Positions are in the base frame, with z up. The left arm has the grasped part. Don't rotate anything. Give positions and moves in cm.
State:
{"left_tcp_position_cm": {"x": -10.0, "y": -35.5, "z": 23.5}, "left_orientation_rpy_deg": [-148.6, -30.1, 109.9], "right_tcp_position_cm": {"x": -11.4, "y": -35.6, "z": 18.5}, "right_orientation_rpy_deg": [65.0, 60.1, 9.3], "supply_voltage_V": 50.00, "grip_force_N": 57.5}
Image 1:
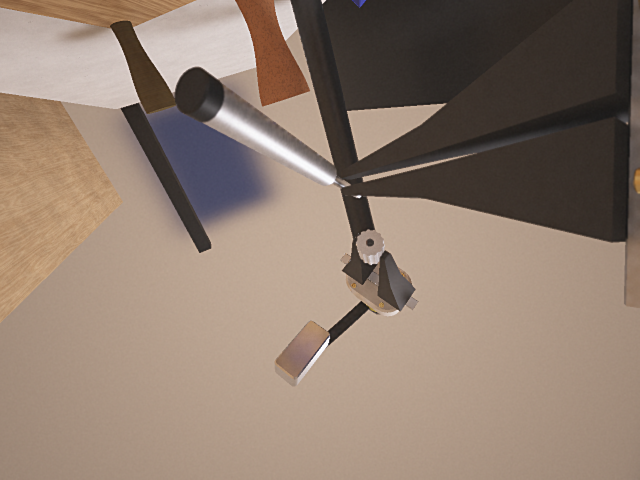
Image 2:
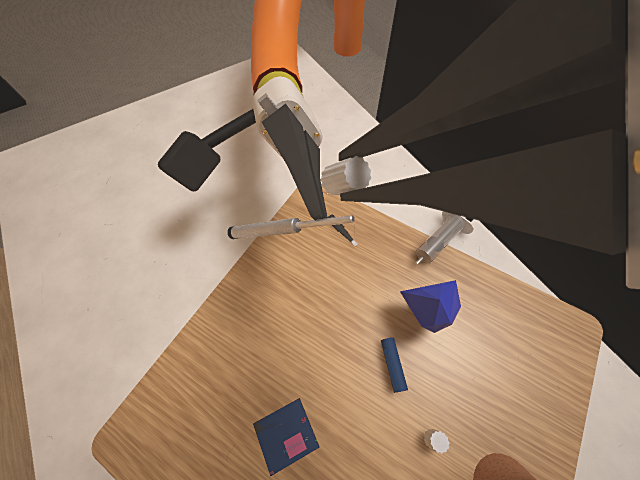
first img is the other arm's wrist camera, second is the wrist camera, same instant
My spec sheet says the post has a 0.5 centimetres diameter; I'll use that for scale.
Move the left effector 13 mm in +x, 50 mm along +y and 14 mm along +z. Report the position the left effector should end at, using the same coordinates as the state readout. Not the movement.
{"x": -8.7, "y": -30.5, "z": 24.9}
